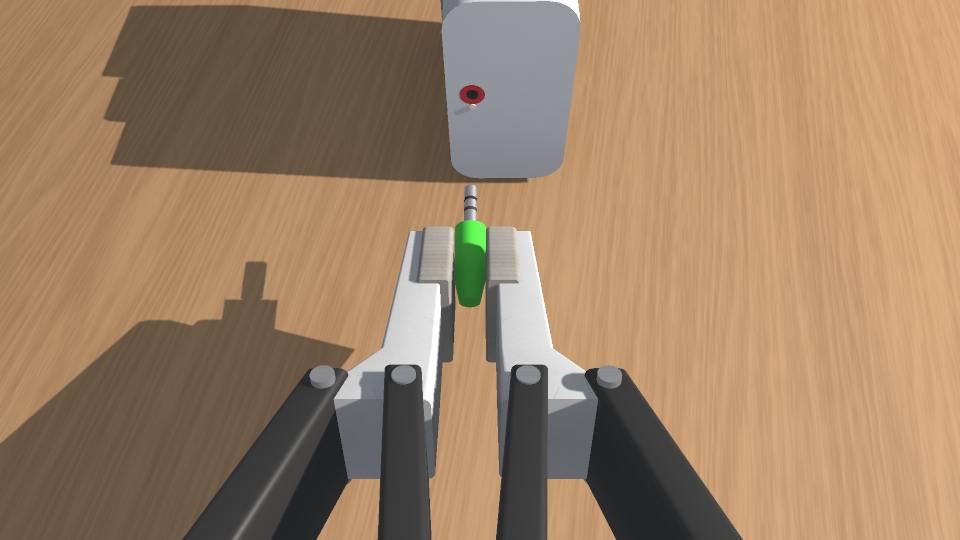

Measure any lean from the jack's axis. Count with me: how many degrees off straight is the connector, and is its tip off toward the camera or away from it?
2 degrees, toward the camera.
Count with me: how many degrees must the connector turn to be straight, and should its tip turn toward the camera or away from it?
2 degrees, away from the camera.
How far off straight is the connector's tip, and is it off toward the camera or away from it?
2°, toward the camera
